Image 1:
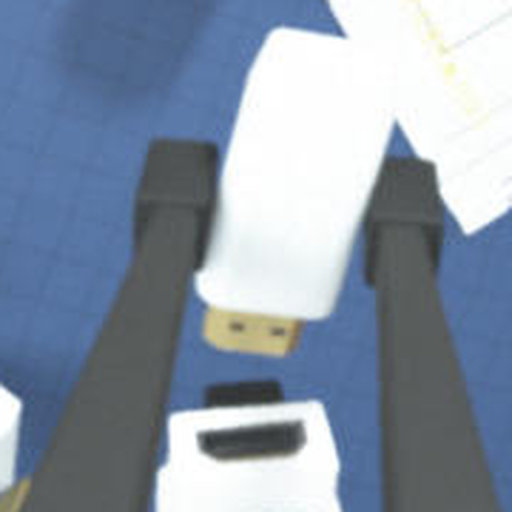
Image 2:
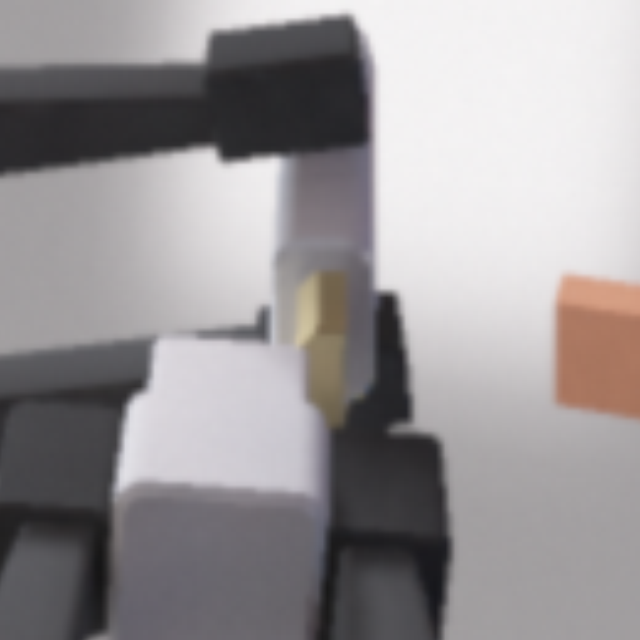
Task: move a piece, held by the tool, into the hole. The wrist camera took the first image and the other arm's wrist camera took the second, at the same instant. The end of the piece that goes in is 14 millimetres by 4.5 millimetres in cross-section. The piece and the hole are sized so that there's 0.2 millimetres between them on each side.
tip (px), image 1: (249, 342)
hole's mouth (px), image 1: (252, 442)
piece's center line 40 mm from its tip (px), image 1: (318, 107)
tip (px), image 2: (320, 392)
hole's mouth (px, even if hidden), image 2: (224, 453)
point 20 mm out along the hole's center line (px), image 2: (233, 334)
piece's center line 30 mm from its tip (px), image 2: (327, 190)
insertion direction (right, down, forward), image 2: [-0.04, 0.35, -0.93]
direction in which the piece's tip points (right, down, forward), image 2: [-0.06, 0.52, -0.85]
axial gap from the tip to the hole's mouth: 10.7 mm
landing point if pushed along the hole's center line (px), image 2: (320, 458)
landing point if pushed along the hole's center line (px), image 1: (245, 399)
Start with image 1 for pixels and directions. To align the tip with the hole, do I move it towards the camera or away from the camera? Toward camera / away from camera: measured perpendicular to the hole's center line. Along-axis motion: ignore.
towards
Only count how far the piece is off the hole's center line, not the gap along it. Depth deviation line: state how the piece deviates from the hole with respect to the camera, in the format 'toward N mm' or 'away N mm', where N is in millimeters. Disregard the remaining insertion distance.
away 8.2 mm
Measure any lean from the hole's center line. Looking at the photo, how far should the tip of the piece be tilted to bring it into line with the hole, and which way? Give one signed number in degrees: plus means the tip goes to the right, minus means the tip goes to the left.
10°
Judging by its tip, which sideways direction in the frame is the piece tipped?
Left
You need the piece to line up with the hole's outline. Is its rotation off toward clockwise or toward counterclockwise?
It's off toward clockwise.
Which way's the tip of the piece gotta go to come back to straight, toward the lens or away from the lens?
Away
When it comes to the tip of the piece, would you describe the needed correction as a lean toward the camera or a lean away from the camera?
Away
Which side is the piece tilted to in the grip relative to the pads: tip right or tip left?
left
